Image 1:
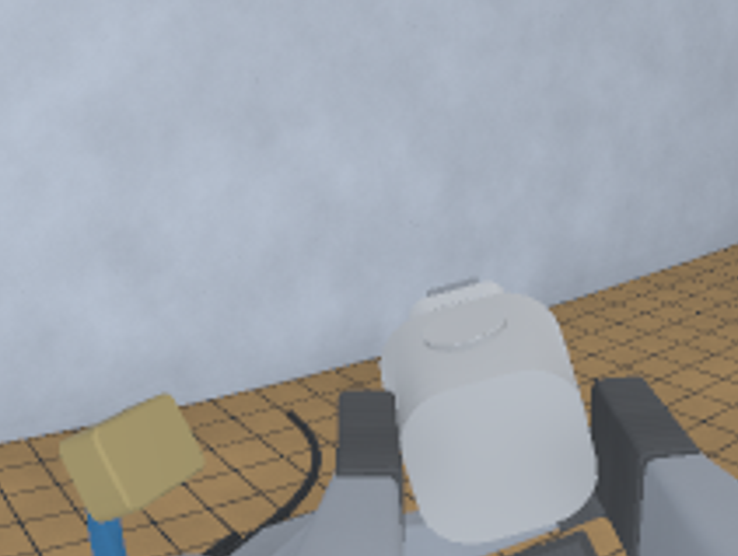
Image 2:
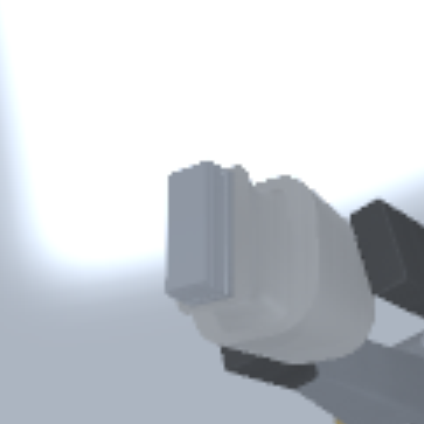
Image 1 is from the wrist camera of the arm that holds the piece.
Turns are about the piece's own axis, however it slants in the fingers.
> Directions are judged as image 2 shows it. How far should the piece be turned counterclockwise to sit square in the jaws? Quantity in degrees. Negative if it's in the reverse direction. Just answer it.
14.3
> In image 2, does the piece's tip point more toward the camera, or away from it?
toward
